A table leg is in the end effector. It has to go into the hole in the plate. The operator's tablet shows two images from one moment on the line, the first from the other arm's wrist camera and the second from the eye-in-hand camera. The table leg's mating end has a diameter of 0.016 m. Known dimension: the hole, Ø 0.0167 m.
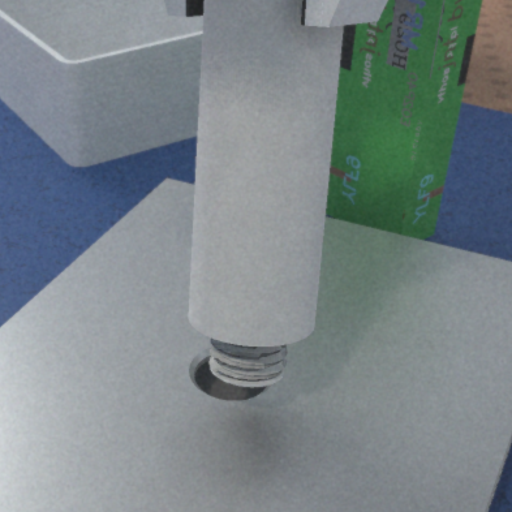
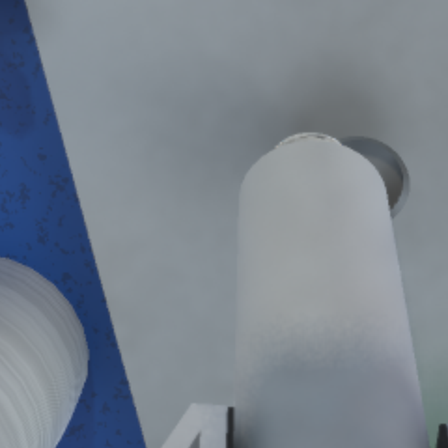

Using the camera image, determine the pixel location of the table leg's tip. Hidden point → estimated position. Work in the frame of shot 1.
(246, 370)
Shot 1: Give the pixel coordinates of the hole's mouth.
(231, 371)
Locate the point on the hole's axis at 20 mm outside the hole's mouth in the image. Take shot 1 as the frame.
(235, 300)
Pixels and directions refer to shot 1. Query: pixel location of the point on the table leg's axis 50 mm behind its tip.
(264, 133)
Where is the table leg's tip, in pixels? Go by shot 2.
(309, 167)
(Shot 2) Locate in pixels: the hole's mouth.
(357, 183)
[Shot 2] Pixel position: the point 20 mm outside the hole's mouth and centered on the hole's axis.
(351, 224)
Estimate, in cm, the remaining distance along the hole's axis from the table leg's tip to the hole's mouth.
0.9 cm
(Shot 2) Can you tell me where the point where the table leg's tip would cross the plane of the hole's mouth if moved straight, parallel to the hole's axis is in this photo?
(314, 150)
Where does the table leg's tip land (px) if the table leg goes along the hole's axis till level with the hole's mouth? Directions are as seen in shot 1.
(244, 402)
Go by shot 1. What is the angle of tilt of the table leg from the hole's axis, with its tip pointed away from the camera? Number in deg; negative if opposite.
-14
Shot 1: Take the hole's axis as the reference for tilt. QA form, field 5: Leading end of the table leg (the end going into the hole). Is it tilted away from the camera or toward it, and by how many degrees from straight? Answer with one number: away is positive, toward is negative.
-14°
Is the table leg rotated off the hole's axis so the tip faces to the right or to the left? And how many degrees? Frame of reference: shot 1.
left, 1°
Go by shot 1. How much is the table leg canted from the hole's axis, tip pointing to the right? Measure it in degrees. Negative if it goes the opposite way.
-1
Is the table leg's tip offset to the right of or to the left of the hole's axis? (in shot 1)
right
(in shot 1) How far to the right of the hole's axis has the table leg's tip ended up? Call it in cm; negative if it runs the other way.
0.3
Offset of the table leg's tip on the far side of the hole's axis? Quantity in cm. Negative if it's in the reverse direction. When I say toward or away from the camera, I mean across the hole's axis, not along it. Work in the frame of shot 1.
-1.0
